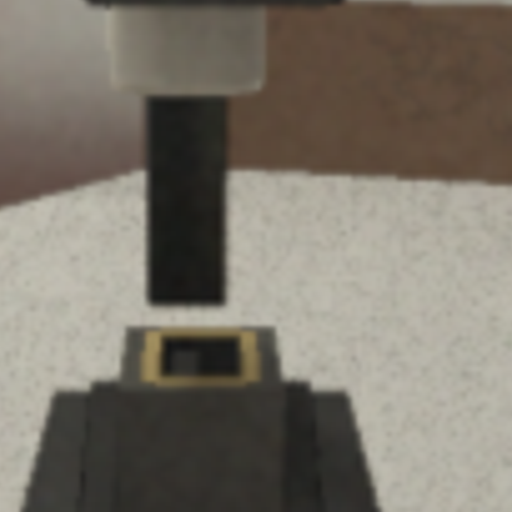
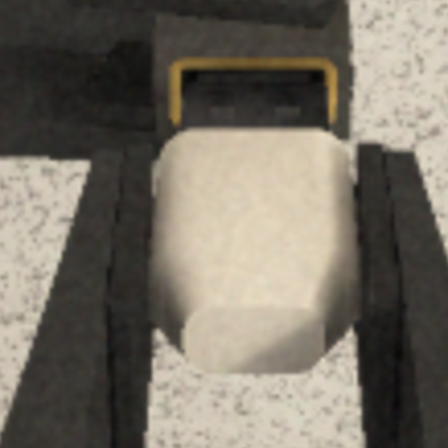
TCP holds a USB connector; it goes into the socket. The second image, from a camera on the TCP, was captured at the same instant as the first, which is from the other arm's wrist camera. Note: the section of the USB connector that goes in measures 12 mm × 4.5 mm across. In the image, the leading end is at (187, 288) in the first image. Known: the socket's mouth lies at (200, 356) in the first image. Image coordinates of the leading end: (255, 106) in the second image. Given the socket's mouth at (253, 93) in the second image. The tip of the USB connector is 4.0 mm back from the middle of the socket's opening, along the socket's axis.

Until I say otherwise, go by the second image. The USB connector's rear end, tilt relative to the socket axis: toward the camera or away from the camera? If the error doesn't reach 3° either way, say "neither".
neither

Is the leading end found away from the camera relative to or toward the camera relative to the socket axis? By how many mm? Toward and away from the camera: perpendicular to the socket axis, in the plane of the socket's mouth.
0.8 mm toward

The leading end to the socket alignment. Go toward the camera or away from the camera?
Away
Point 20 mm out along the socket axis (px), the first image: (200, 9)
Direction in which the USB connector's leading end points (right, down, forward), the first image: [0.00, 0.98, 0.22]
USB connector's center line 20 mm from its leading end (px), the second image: (254, 224)
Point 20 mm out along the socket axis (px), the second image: (253, 207)
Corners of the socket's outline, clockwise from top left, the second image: (180, 68), (326, 67), (325, 119), (181, 119)
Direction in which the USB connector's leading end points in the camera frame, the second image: [-0.01, -0.45, 0.89]
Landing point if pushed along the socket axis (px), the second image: (255, 85)
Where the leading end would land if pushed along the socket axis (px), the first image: (187, 355)

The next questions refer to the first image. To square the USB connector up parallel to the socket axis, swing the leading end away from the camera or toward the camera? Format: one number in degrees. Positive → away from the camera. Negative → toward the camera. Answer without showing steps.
-0.2
